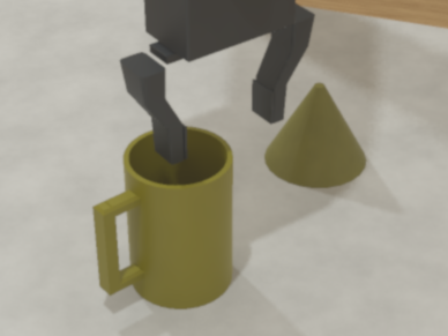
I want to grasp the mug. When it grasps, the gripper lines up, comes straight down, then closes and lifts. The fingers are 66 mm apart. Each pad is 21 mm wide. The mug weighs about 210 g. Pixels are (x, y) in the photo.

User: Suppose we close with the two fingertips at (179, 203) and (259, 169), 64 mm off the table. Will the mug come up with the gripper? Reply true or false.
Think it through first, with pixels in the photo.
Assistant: Way in: clear.
The fingers overlap it by 36 mm from their tips.
Width at the pads: 6 mm
Once gripped, the pads press on it about 10° from head-on.
Weight: about 210 g
Center of mass: (172, 228), 39 mm horizontally from the middle of where it's gripped
The pads can hold that.
Answer: true
